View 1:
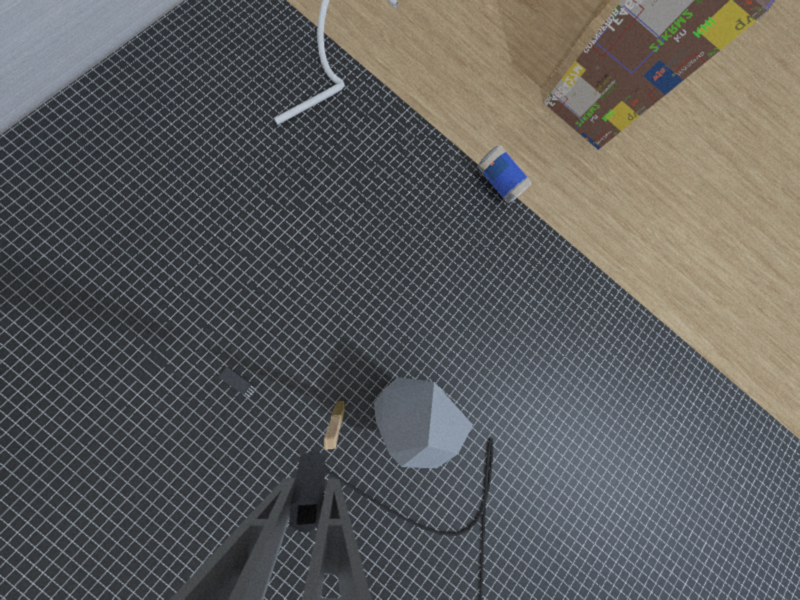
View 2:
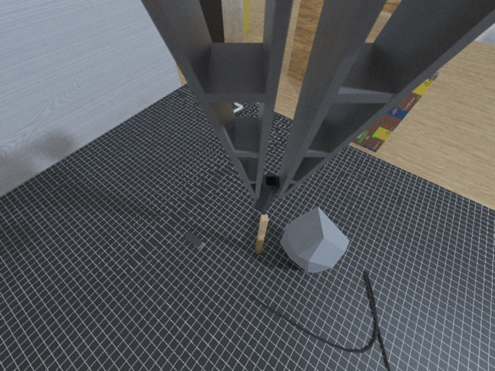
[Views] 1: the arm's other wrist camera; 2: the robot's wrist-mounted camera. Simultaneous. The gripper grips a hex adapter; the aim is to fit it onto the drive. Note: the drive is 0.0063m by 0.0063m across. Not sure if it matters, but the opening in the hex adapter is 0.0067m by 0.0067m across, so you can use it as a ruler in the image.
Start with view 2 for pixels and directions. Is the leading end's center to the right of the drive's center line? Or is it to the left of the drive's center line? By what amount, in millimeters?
Left, 5.4 mm
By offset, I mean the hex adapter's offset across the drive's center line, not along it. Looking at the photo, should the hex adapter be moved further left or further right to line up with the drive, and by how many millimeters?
Further right, 5.4 mm
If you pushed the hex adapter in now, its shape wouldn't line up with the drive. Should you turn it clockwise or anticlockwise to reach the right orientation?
Turn it anticlockwise.
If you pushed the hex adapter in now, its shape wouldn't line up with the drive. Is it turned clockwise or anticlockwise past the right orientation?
It's turned clockwise past it.
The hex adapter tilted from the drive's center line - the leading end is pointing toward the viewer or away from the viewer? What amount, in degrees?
Away, 4°
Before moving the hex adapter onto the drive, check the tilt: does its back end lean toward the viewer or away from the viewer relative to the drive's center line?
Toward
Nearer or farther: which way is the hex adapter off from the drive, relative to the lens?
Nearer
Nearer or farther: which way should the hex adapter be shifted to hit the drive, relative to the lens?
Farther
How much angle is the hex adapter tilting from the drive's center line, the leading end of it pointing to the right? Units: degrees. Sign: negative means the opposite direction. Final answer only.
-6
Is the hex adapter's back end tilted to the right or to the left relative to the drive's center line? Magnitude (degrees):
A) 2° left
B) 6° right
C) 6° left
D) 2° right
B
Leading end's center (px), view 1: (312, 463)
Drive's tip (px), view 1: (329, 443)
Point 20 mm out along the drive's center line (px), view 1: (326, 455)
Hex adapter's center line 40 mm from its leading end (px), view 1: (307, 513)
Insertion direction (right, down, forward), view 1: [-0.13, 0.15, 0.98]
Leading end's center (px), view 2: (260, 204)
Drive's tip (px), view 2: (264, 217)
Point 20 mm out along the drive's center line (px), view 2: (266, 208)
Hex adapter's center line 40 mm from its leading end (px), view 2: (270, 181)
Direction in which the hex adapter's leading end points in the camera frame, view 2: [-0.10, 0.47, 0.88]
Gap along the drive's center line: 28.1 mm
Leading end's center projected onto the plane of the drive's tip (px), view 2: (258, 218)
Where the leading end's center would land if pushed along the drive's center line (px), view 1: (319, 445)
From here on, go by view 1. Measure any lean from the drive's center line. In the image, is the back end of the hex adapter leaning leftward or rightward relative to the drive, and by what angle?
Rightward, 6°
